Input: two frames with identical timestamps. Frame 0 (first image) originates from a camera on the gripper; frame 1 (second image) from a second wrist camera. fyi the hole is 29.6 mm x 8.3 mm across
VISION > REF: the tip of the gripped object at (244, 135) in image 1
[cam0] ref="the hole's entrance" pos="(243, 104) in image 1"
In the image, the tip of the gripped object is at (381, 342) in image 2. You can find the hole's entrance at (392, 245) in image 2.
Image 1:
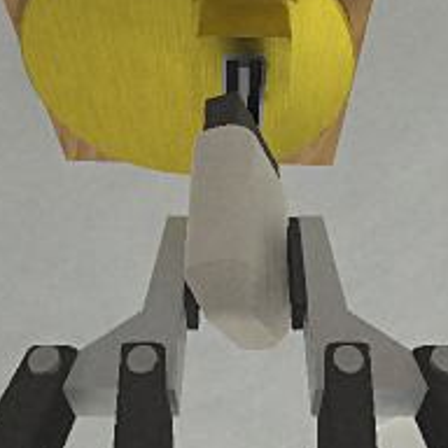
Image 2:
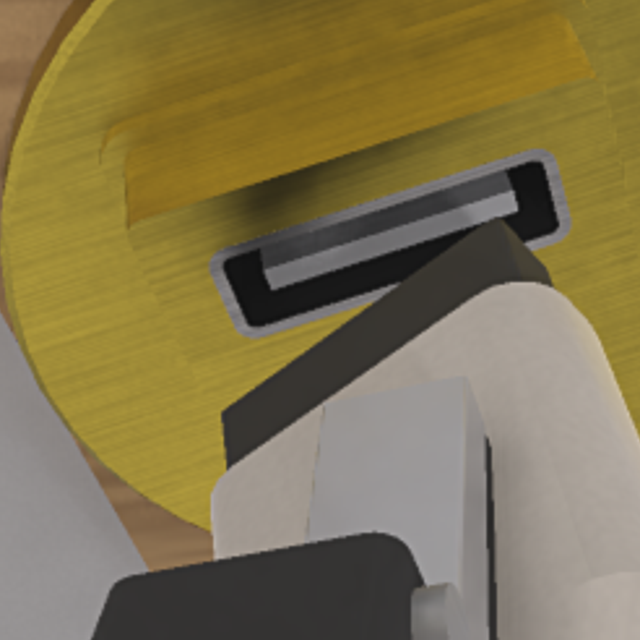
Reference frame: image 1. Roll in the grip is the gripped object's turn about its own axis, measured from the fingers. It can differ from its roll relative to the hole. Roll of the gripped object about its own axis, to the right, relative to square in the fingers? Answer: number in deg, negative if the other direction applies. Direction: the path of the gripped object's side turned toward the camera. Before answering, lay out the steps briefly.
Across its leading end, its midline runs from (229, 139) to (260, 132)
Square in the fingers, that would run from (228, 135) to (261, 135)
So it's rolled about 21° to the left
Answer: -21
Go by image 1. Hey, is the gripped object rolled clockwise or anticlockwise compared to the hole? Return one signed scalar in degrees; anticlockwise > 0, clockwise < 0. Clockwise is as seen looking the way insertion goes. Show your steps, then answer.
Across its leading end, its midline runs from (229, 139) to (260, 132)
Matched to the hole, that would run from (228, 135) to (261, 136)
So it's rolled about 22° anticlockwise
Answer: 22
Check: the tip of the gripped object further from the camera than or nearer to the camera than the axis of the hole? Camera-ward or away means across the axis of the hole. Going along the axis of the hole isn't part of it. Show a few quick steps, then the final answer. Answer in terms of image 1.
Image 1: leading end at (244, 135), hole at (243, 104)
Image 2: leading end at (381, 342), hole at (392, 245)
Let g be the gap along the axis, d the offset away from image 1's camera, and s the offset to the right in image 1
s ≈ 0.5 mm
In image 1 it looks 7.4 mm out along the axis: 0.72 g + 0.69 d = 7.4
In image 2 it looks -3.0 mm across the axis (right is positive): 1.0 d - 0.07 s = -3.0
Solving: g = 13.1 mm, d = -3.0 mm
Answer: nearer
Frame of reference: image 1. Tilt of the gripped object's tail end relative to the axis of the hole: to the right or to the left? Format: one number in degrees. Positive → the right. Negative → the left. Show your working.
Leading end at (244, 135)
30 mm back along its center line: (244, 250)
If it were straight, that would be at (243, 251)
The difference has a component of 1.0 px to the right
At about 5.03 px/mm, that's 1.0 / 5.03 = 0.2 mm
Its tail end leans asin(0.2 / 30) = 0° that way
Answer: 0
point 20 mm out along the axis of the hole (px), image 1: (242, 167)
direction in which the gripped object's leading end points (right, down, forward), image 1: [0.00, -0.80, 0.61]
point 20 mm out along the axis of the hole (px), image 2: (431, 390)
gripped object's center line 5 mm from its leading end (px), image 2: (391, 380)
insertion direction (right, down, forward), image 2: [-0.19, -0.62, 0.76]
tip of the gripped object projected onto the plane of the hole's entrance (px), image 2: (360, 251)
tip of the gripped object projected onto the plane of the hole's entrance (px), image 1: (245, 95)
